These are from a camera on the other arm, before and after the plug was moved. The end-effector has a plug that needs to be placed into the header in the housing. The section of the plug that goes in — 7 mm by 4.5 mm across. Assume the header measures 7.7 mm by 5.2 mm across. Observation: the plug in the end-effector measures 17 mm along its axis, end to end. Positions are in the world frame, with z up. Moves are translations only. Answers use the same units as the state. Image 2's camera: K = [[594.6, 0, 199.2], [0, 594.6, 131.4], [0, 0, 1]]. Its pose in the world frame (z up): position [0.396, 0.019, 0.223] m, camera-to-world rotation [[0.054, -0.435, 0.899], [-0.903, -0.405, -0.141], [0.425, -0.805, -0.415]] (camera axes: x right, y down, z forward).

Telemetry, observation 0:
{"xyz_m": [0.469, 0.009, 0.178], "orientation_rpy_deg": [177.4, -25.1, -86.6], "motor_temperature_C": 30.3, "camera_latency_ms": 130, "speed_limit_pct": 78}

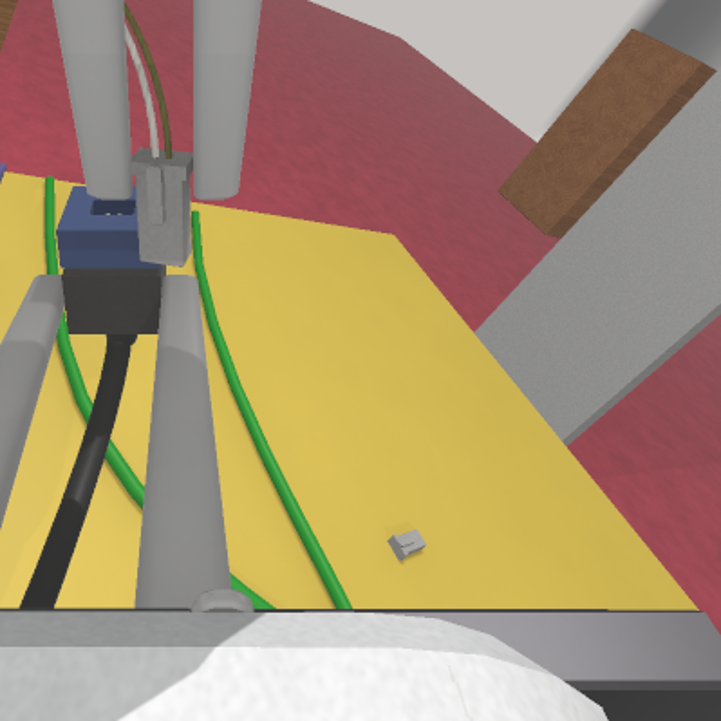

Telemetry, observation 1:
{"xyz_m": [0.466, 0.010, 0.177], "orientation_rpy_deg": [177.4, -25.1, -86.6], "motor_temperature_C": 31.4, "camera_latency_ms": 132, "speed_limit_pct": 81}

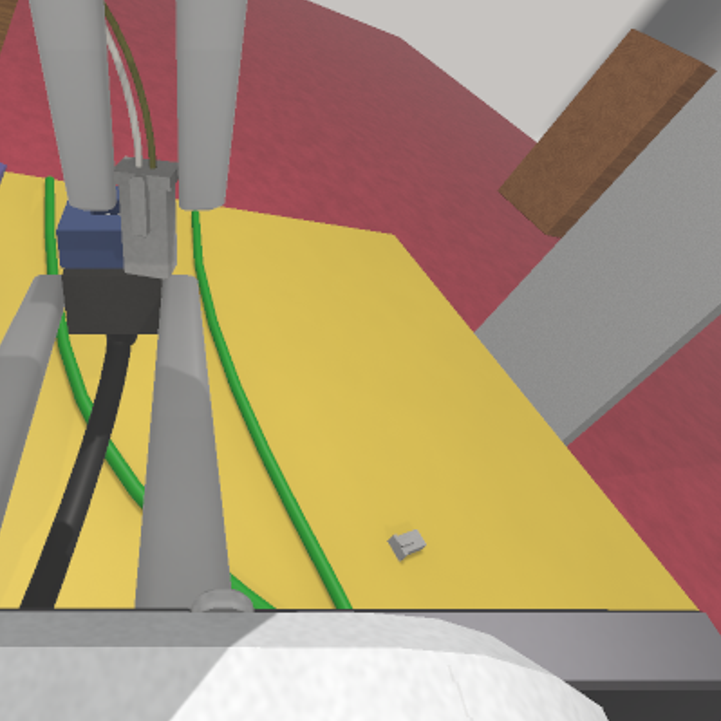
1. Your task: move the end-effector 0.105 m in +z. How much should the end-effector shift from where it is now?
[0.000, 0.000, 0.105]
